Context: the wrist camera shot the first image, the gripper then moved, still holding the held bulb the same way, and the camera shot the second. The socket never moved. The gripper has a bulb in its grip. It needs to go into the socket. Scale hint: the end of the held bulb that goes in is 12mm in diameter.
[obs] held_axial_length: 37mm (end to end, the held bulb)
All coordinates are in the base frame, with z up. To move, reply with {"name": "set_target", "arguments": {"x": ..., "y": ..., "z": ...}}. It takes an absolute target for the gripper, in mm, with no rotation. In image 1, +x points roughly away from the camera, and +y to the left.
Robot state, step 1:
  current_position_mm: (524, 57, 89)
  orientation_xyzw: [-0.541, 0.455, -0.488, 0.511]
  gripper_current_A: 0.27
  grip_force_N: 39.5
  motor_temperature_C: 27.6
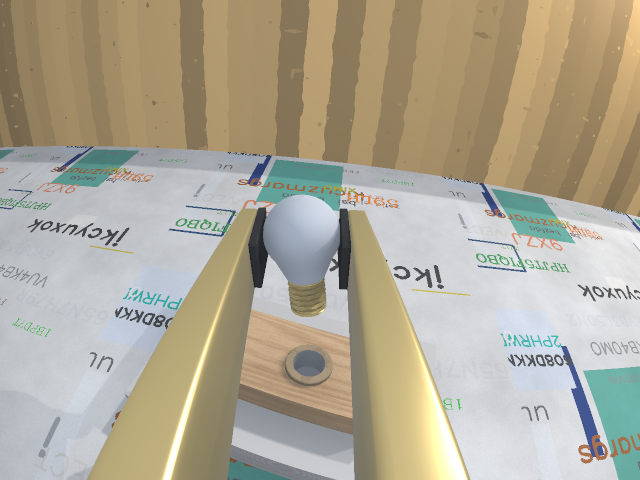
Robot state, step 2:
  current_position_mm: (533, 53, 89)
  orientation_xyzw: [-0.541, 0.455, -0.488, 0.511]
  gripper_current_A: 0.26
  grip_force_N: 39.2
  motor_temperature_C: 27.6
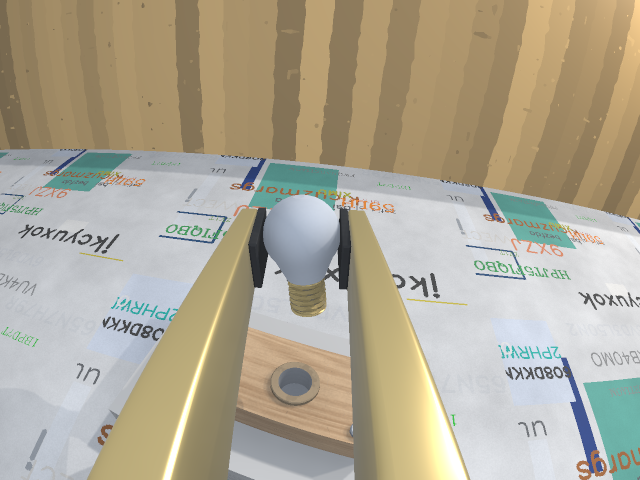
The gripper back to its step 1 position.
{"name": "set_target", "arguments": {"x": 524, "y": 57, "z": 89}}
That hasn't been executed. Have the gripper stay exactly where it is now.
{"name": "set_target", "arguments": {"x": 533, "y": 53, "z": 89}}
